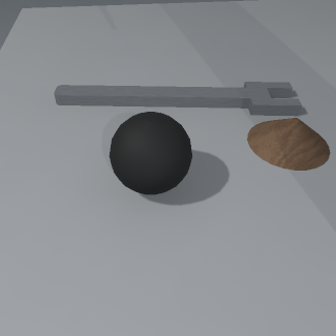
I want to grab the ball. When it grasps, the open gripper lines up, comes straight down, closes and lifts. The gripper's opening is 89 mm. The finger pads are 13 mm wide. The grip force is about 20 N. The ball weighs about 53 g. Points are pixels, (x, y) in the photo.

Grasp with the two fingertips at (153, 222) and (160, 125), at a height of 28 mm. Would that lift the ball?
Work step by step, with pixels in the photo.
Way in: clear.
The fingers overlap it by 27 mm from their tips.
Width at the pads: 54 mm
Once gripped, the pads press on it head-on.
Weight: about 53 g
Center of mass: (150, 153), 5 mm horizontally from the middle of where it's gripped
The pads can hold that.
Answer: Yes.
